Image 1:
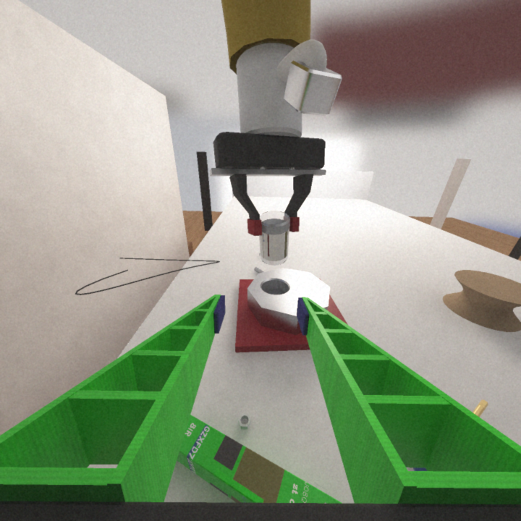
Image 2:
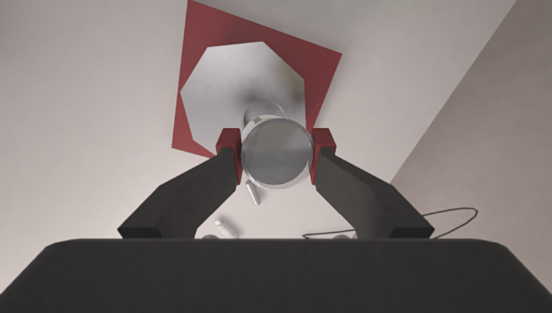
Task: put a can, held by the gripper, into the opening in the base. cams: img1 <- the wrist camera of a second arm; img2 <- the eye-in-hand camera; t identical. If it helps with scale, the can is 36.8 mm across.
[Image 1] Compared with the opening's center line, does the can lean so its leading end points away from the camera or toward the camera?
Away
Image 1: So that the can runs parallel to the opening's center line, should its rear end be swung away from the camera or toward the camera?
Away
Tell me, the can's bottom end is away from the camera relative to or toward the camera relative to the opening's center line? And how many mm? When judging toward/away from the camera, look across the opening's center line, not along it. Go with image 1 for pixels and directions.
Toward, 2.1 mm
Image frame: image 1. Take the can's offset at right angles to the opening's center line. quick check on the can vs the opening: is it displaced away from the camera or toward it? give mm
toward the camera, 2.1 mm
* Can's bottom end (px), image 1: (274,257)
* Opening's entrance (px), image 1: (275,285)
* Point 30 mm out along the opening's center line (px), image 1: (276,267)
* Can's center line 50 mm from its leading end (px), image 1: (274,224)
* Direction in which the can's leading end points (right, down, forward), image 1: [0.03, 0.75, 0.66]
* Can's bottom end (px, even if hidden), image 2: (266,139)
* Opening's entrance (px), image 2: (263,122)
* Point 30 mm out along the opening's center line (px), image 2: (262,132)
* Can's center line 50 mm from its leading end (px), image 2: (276,153)
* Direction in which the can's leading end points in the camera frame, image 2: [-0.14, -0.22, 0.97]
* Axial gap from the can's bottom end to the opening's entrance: 46.7 mm
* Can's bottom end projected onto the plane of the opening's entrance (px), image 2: (268,122)
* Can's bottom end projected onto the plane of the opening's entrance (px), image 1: (272,286)
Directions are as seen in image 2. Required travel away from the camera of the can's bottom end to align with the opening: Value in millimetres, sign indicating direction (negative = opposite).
0.9
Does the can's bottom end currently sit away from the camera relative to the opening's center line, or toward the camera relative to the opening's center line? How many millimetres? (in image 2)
Toward, 0.9 mm
